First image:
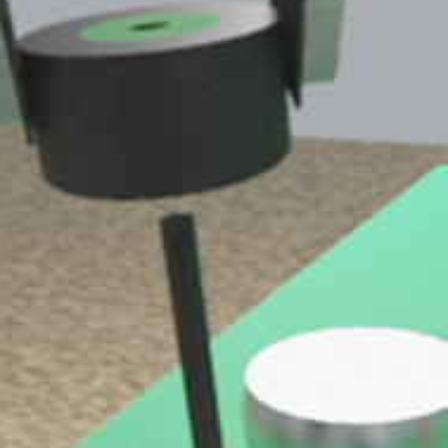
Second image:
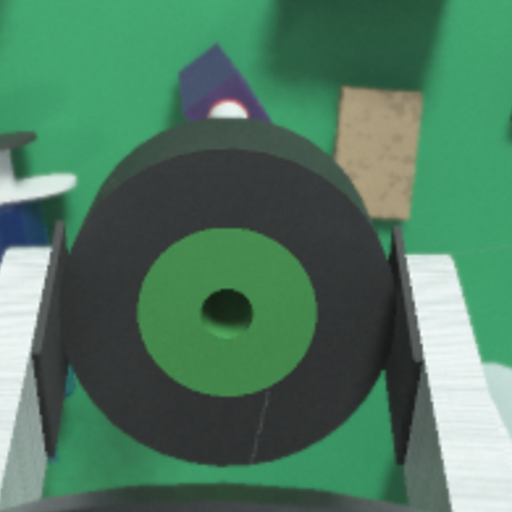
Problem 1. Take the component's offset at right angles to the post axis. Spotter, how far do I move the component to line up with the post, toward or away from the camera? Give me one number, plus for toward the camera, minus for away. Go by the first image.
+5.8 mm
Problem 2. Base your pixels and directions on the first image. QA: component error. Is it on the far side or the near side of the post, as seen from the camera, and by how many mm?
Far side, 5.8 mm
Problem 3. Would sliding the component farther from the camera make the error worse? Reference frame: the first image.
Yes
